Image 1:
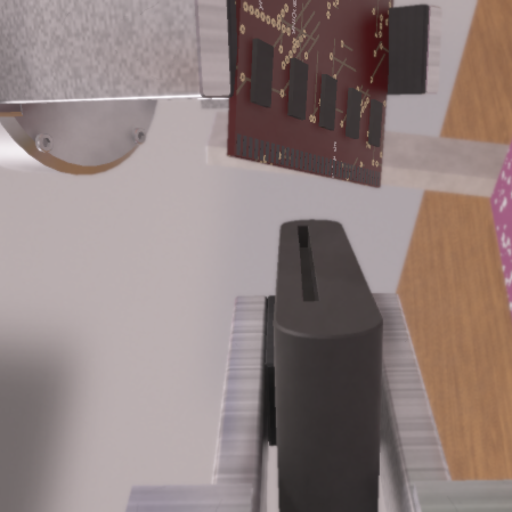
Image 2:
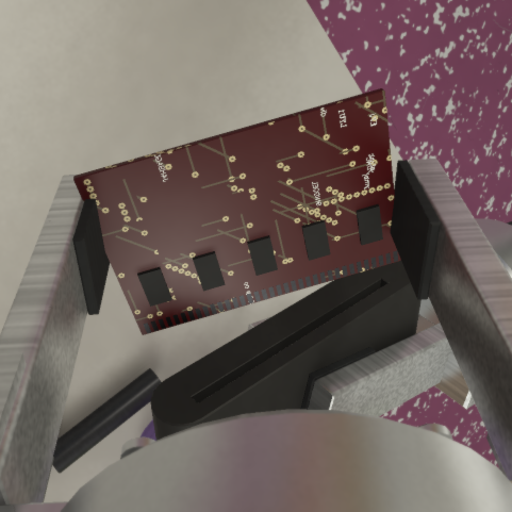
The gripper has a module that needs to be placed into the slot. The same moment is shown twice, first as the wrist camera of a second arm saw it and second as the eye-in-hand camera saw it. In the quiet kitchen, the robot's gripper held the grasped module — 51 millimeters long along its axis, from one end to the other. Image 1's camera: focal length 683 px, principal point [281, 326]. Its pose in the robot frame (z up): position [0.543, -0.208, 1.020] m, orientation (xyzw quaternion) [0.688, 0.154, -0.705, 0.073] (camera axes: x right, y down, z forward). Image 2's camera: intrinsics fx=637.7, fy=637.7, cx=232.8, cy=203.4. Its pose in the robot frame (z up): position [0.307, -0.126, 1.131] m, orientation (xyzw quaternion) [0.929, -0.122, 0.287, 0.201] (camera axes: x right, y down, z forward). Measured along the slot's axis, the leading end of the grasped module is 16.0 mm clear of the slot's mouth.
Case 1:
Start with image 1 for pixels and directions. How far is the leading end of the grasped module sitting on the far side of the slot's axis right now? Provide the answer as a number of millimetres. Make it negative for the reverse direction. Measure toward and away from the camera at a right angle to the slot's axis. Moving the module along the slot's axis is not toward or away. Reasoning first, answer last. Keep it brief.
Image 1: leading end at [319, 175], slot at [306, 254]
Image 2: leading end at [271, 296], slot at [299, 334]
Let g be the gap along the axis, d the offset away from image 1's camera, and s the offset to the right in image 1
s ≈ 3.0 mm
In image 1 it looks 17.2 mm out along the axis: 0.98 g + 0.21 d = 17.2
In image 2 it looks -7.7 mm across the axis (right is positive): -0.74 d - 0.68 s = -7.7
Solving: g = 15.9 mm, d = 7.6 mm
Answer: 7.6
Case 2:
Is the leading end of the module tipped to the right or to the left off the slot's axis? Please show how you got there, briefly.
Leading end at [319, 175]
30 mm back along its center line: [327, 32]
If it were straight, that would be at [318, 27]
The difference has a component of 9.6 px to the right
At about 4.77 px/mm, that's 9.6 / 4.77 = 2.0 mm
Its tail end leans asin(2.0 / 30) = 4° that way, so its leading end points to the left
Answer: left
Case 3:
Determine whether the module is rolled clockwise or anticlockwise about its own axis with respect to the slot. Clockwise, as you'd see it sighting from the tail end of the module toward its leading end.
clockwise
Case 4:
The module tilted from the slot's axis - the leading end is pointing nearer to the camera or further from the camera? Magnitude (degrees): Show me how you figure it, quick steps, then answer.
If it were straight, the module would be seen about 84° from end-on
It's seen about 94° from end-on
Its tail end leans 94 - 84 = 10° further from the camera, so its leading end points nearer to the camera
Answer: 10° nearer
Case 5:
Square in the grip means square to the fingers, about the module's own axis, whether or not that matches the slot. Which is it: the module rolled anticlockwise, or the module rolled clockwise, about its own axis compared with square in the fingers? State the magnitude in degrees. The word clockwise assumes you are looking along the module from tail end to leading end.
8° anticlockwise
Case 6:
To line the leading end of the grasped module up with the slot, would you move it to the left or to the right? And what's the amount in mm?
3.0 mm left
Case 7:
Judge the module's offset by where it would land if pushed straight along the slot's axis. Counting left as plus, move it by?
3.0 mm
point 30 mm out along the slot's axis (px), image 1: [304, 109]
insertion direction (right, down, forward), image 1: [0.02, 0.95, 0.31]
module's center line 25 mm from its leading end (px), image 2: [252, 223]
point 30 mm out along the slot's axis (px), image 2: [301, 248]
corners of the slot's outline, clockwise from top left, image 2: [193, 395], [380, 279], [387, 283], [199, 401]
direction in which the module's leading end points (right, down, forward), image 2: [0.22, 0.79, 0.57]
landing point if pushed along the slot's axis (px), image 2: [271, 340]
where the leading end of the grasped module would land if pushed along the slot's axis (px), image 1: [319, 247]
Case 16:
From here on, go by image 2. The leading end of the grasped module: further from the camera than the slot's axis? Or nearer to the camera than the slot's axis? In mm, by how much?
2.7 mm nearer
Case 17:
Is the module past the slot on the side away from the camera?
No
